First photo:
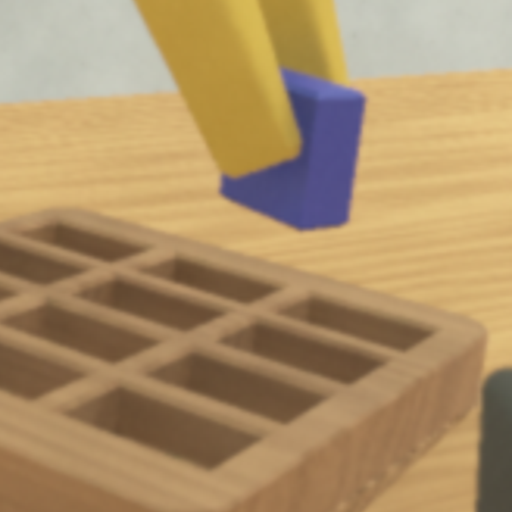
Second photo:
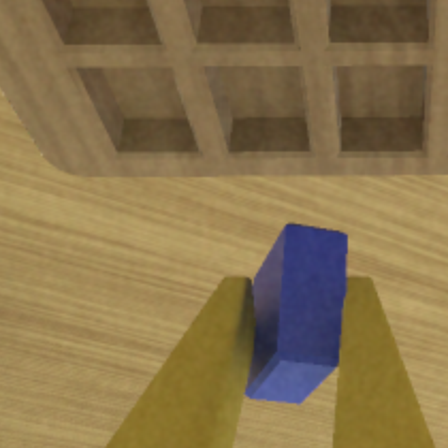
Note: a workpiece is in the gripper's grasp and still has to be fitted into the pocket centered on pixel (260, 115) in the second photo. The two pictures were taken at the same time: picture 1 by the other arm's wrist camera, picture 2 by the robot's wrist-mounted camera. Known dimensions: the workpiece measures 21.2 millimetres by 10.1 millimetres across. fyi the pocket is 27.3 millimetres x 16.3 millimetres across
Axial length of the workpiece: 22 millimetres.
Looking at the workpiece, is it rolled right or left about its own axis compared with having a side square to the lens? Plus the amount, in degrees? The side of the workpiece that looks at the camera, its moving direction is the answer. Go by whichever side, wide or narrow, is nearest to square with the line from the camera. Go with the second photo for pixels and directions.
Right, 14°
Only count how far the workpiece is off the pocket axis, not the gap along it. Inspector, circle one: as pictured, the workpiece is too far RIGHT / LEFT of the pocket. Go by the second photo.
Right
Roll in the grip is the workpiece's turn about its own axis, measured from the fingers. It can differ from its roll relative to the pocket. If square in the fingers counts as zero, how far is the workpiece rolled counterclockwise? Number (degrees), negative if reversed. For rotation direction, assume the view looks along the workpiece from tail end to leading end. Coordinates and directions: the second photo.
-21
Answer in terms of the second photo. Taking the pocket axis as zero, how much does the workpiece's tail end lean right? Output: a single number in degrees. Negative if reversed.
0
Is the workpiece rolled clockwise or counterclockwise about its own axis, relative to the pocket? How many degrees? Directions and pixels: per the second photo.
Clockwise, 21°
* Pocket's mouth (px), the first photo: (235, 381)
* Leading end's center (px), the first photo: (281, 213)
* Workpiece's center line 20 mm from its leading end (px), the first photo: (296, 92)
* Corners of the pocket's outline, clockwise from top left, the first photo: (140, 371), (193, 346), (331, 392), (283, 421)
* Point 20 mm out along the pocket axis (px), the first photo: (249, 267)
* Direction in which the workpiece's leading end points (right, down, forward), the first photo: [-0.08, 0.94, 0.33]
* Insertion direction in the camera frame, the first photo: [-0.08, 0.94, 0.33]
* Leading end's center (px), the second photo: (298, 252)
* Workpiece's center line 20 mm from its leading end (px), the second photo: (292, 369)
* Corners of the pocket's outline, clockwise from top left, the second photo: (202, 70), (297, 69), (310, 155), (228, 156)
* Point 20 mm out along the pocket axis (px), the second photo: (251, 211)
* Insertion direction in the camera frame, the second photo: [0.00, -0.84, 0.54]
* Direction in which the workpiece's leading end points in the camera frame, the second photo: [0.00, -0.84, 0.54]
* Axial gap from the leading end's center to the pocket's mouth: 27.7 mm
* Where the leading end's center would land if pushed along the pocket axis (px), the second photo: (306, 116)
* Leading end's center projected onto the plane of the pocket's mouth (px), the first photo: (261, 368)
